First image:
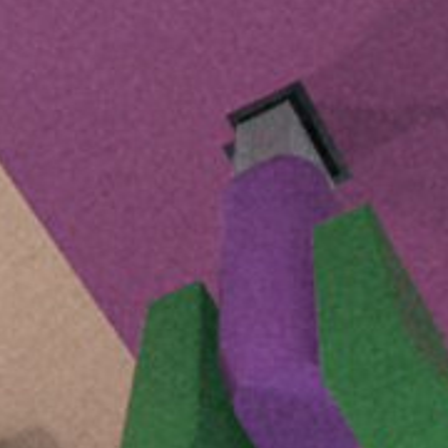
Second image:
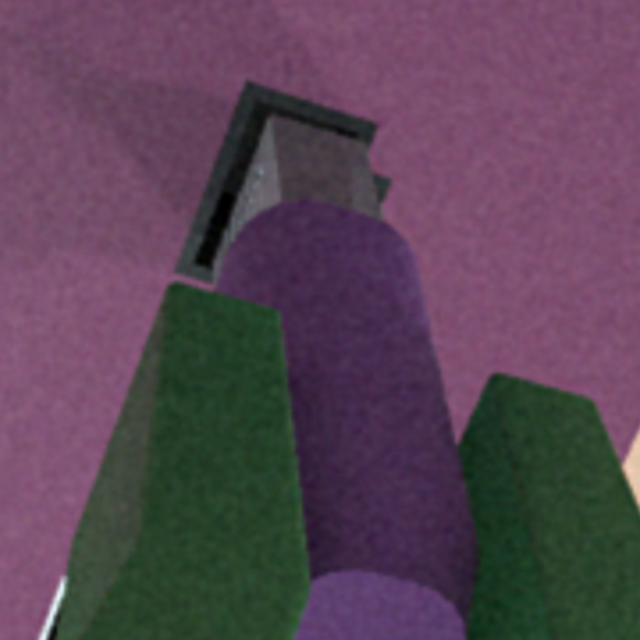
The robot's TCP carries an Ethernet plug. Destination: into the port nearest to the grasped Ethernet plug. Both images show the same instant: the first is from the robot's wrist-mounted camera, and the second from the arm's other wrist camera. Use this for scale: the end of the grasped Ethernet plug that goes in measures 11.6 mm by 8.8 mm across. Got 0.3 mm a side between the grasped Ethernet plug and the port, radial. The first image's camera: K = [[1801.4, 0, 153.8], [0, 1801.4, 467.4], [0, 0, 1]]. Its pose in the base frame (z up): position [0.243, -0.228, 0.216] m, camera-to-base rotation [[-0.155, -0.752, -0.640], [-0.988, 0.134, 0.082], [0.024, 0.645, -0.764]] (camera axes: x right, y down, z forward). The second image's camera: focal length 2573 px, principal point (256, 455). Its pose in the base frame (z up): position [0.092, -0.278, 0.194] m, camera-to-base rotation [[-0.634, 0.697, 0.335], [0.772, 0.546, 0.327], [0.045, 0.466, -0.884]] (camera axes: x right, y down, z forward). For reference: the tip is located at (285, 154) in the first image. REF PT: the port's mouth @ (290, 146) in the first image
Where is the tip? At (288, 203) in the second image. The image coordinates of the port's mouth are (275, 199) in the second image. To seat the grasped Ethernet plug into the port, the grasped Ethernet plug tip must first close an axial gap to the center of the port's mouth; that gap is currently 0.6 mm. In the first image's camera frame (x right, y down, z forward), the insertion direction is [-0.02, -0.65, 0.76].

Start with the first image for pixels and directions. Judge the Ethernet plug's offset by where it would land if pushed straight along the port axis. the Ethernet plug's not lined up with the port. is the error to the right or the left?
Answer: to the left

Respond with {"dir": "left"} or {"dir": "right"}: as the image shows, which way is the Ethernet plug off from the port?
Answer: {"dir": "left"}

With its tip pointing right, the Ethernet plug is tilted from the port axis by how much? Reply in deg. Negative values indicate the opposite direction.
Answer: +3

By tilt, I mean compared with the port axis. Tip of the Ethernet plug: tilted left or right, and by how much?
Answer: Right by 3°

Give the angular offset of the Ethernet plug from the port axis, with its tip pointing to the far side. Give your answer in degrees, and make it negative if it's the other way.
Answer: +3

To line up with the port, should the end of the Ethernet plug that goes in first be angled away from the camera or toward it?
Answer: toward

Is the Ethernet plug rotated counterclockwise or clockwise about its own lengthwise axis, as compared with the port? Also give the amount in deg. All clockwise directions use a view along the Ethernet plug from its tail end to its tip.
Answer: 1° counterclockwise
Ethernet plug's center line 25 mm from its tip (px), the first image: (290, 268)
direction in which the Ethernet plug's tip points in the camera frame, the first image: [0.04, -0.61, 0.79]
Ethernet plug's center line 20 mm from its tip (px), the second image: (308, 355)
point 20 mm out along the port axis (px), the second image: (292, 327)
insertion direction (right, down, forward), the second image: [-0.05, -0.47, 0.88]
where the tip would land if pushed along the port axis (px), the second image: (287, 199)
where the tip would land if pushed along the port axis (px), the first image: (284, 151)

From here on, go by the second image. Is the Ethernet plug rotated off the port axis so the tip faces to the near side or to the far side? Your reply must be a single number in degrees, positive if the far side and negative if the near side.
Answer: -4

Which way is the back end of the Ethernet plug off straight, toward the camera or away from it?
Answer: Away from the camera, by 4°.
